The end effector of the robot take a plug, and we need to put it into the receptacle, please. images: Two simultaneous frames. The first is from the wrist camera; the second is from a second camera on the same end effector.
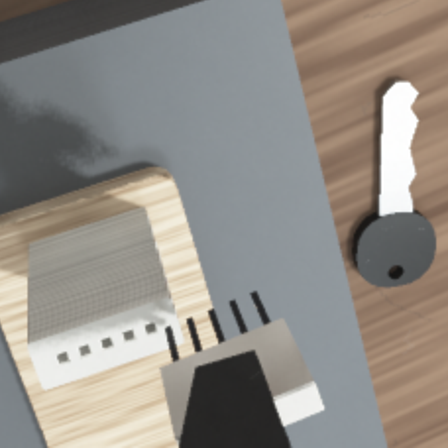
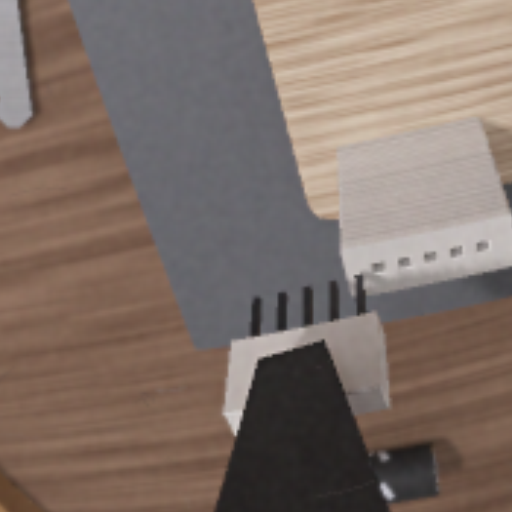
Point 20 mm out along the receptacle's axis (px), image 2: (448, 364)
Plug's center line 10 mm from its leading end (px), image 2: (307, 341)
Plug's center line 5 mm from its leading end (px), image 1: (219, 333)
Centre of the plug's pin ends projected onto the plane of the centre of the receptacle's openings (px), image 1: (209, 306)
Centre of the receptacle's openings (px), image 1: (106, 343)
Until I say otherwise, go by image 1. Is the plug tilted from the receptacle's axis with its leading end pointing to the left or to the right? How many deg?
0 degrees
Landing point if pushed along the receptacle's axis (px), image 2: (308, 283)
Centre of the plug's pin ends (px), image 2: (308, 289)
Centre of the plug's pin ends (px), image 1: (211, 311)
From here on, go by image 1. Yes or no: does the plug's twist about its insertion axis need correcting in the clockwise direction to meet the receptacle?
Yes
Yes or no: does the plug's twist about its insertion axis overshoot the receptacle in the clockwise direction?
No
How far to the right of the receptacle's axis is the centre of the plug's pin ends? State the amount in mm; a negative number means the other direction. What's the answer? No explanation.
16.6
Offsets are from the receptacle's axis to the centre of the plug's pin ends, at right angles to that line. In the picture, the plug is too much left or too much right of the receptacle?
Too much right
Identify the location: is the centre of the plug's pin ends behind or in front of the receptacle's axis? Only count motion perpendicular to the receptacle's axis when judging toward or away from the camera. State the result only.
In front
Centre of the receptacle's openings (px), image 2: (431, 258)
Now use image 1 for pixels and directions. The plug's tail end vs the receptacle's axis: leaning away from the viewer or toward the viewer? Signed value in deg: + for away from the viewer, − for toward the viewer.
-2
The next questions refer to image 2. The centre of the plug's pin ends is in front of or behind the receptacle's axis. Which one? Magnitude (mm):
Behind, 2.3 mm
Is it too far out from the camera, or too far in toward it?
Too far out from the camera, 2.3 mm.
